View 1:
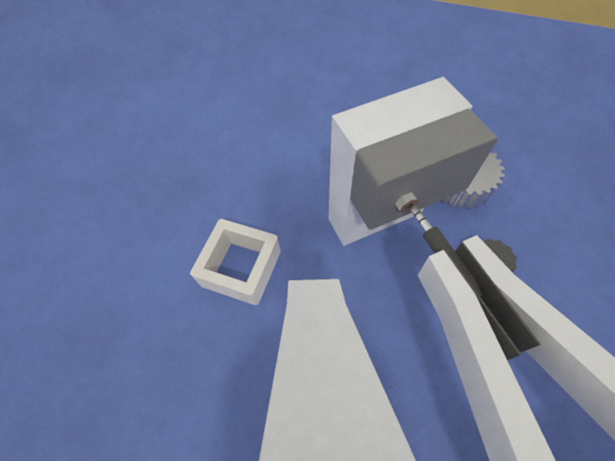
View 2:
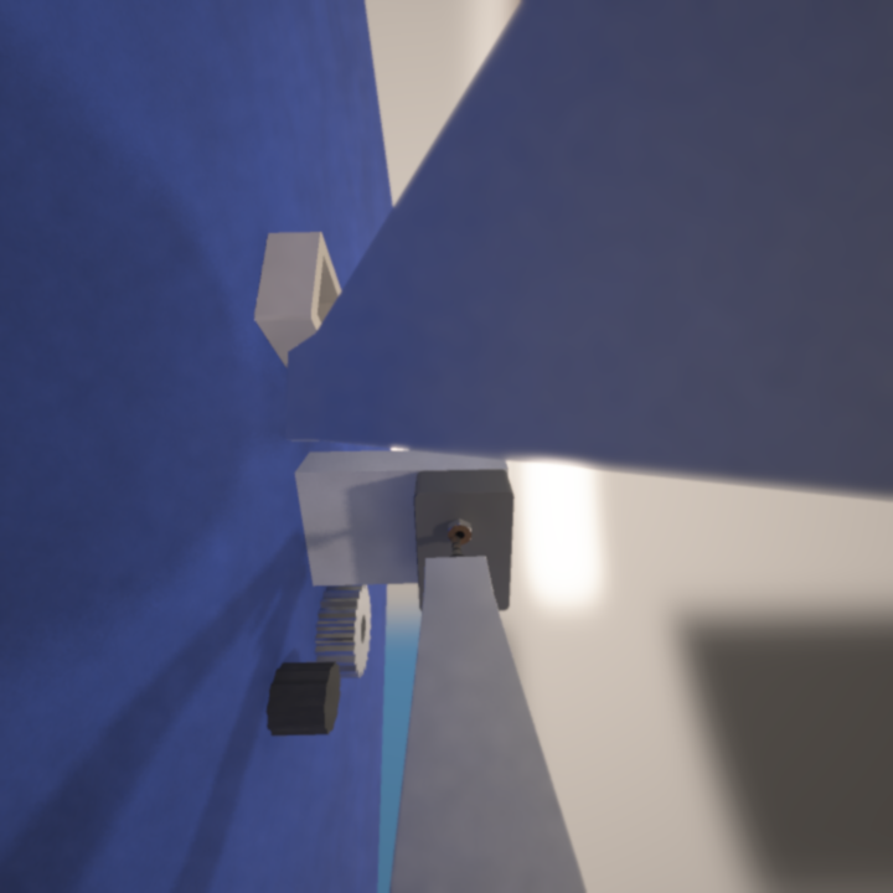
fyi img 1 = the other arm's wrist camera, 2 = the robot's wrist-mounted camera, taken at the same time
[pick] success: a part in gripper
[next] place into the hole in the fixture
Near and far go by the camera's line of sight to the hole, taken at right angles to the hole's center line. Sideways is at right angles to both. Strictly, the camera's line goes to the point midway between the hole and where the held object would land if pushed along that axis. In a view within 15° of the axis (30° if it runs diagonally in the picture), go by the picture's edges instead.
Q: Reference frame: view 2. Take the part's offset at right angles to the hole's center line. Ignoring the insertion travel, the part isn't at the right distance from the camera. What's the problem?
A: It's too far from the camera.

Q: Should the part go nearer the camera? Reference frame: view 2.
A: Yes

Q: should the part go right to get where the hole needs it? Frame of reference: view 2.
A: yes

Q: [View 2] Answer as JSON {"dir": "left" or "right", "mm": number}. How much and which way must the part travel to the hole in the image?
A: {"dir": "right", "mm": 1.5}

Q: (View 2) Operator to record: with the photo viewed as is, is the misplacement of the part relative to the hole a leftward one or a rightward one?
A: Leftward
